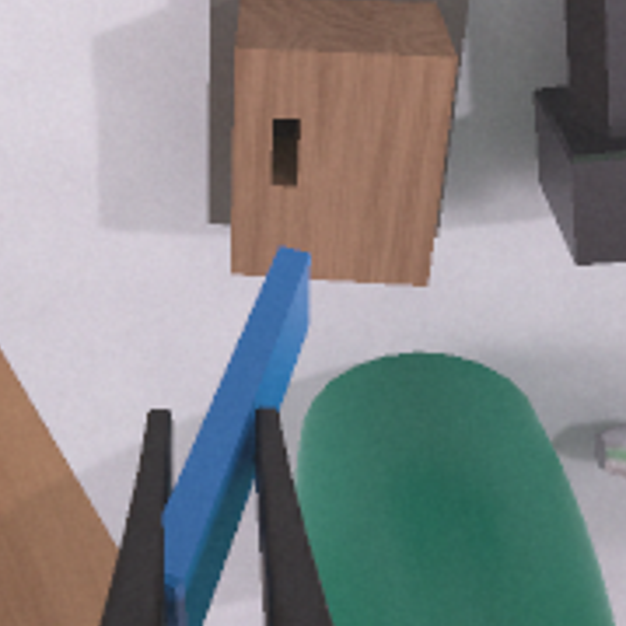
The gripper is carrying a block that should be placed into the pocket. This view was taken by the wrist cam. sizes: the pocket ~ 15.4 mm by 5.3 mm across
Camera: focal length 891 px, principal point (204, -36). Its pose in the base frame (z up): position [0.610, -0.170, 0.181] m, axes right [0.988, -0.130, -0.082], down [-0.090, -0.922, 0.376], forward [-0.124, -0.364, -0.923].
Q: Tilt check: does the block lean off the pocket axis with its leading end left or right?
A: Right

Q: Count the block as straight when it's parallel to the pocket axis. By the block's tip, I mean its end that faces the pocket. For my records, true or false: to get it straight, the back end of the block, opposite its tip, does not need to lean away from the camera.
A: True

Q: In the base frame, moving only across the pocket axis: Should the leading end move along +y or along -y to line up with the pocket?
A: -y

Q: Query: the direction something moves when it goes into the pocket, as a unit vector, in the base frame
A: [0.00, 0.00, -1.00]

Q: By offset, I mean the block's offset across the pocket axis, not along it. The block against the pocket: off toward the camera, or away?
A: toward the camera

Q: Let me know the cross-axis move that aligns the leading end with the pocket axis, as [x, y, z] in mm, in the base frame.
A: [-2.0, -7.0, 0.0]

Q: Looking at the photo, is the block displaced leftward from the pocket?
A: No

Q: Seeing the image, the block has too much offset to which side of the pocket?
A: The right

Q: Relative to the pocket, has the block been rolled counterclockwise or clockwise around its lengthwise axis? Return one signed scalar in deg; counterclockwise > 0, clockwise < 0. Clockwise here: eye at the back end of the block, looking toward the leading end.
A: 1

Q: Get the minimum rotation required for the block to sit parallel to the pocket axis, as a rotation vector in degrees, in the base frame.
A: [-2, 17, 0]
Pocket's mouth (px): (285, 153)
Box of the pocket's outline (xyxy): [270, 118, 301, 186]
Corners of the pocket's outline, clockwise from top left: (273, 118), (301, 119), (297, 186), (270, 185)
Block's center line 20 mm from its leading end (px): (251, 398)
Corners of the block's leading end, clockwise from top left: (285, 246), (307, 252), (305, 320), (284, 315)
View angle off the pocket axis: 34°
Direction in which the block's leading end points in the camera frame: [0.37, -0.42, 0.83]
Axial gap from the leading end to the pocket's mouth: 43.9 mm
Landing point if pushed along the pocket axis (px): (292, 121)
